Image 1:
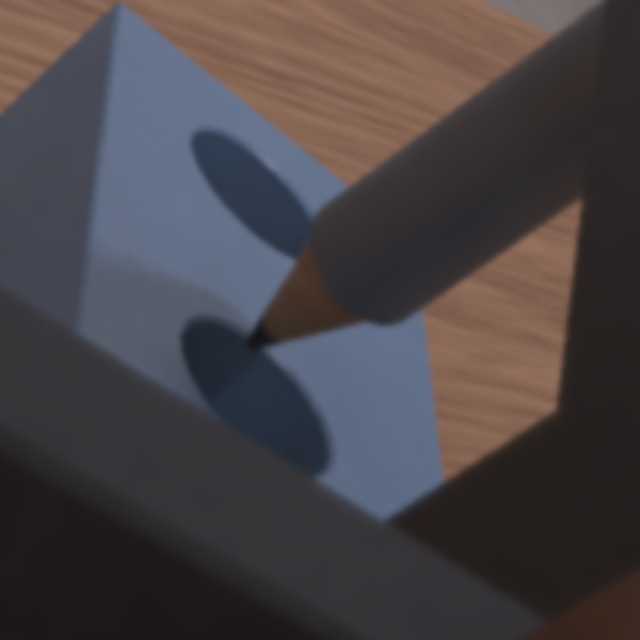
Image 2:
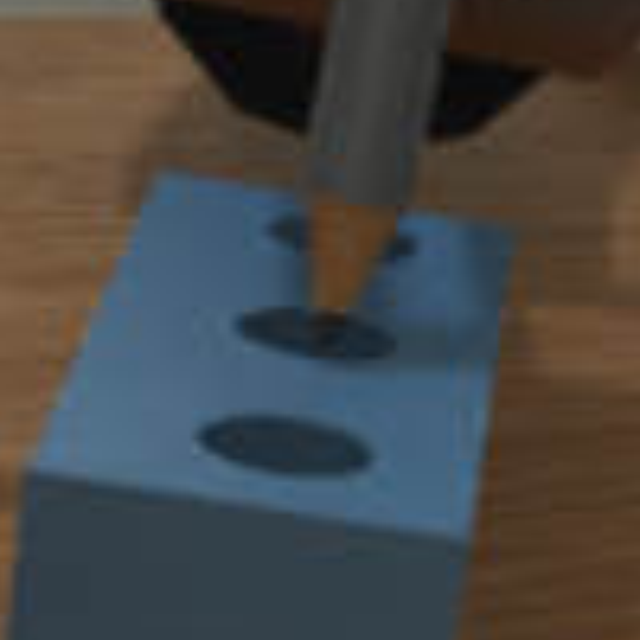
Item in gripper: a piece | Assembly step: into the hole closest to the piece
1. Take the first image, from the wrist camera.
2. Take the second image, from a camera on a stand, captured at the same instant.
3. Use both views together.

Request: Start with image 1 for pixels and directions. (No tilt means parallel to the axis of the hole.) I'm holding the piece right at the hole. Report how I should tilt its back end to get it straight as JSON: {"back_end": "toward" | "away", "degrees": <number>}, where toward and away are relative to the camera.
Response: {"back_end": "away", "degrees": 19}
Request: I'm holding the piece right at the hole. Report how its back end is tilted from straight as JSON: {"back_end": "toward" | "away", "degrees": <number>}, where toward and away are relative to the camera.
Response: {"back_end": "toward", "degrees": 19}
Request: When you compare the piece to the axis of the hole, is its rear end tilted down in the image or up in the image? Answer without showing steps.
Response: Down
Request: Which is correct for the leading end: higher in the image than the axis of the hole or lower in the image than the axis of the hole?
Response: Higher
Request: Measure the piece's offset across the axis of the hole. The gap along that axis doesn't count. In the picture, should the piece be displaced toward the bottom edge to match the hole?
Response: Yes
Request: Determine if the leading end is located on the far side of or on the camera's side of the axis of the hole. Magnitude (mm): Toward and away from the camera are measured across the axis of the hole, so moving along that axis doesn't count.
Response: Far side, 5.1 mm
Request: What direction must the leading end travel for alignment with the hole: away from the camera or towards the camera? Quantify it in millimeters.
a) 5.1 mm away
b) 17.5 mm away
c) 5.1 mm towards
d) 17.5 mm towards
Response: c
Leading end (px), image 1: (250, 344)
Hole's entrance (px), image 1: (259, 395)
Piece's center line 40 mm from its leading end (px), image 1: (572, 114)
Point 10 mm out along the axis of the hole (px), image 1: (344, 316)
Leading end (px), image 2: (325, 349)
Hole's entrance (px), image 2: (317, 332)
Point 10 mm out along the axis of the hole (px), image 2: (330, 240)
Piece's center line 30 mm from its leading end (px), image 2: (381, 61)
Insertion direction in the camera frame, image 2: [-0.13, 0.93, 0.35]
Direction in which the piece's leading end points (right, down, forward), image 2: [-0.19, 0.98, 0.01]
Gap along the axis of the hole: 0.4 mm
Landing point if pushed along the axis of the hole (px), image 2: (324, 352)
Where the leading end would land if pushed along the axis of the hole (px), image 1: (247, 346)
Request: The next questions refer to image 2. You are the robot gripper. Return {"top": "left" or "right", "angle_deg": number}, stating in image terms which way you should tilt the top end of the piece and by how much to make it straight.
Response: {"top": "left", "angle_deg": 3}
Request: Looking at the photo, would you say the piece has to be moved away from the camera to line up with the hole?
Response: Yes
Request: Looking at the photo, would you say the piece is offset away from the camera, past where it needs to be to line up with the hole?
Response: No
